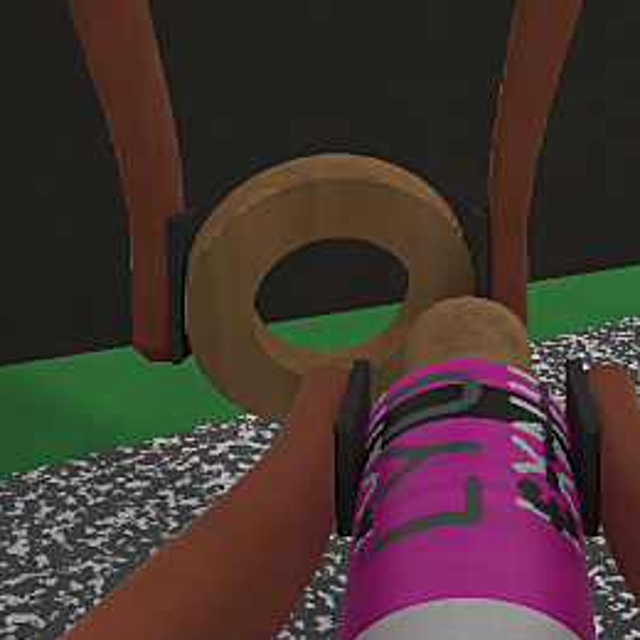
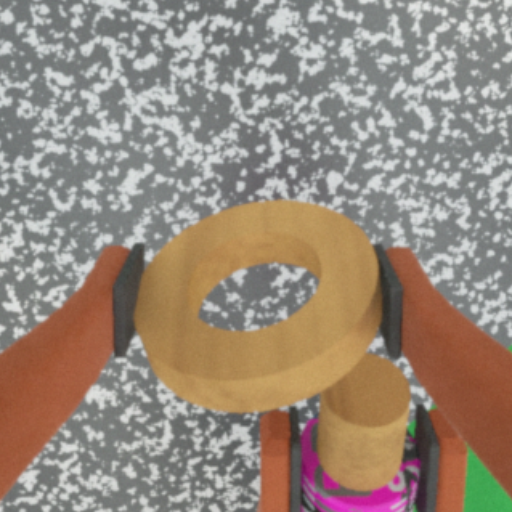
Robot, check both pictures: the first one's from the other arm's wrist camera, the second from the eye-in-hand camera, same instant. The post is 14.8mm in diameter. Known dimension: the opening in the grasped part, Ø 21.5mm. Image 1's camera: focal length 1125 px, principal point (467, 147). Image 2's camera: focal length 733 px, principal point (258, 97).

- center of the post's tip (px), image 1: (467, 350)
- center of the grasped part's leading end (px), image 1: (336, 310)
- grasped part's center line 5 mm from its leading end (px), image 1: (332, 290)
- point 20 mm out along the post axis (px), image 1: (467, 264)
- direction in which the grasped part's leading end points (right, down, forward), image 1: [0.21, 0.39, -0.90]
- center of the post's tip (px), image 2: (365, 388)
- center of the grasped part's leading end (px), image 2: (262, 309)
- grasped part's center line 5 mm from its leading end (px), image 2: (255, 286)
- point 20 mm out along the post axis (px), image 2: (375, 299)
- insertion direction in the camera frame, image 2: [0.00, 0.87, 0.49]
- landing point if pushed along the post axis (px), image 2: (261, 371)
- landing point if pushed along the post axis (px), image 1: (323, 375)
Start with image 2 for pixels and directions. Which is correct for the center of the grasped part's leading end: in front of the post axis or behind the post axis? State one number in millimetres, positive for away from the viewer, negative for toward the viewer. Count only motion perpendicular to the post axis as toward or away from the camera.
1.4
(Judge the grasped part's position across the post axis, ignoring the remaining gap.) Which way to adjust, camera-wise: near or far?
Near.
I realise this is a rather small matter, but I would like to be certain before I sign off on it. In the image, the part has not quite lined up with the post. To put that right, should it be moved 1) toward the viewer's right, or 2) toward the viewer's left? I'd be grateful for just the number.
1
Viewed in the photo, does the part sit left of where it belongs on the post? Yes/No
Yes
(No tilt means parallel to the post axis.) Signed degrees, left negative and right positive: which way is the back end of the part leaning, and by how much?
-12°
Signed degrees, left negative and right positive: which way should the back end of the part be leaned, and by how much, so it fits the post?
+12°
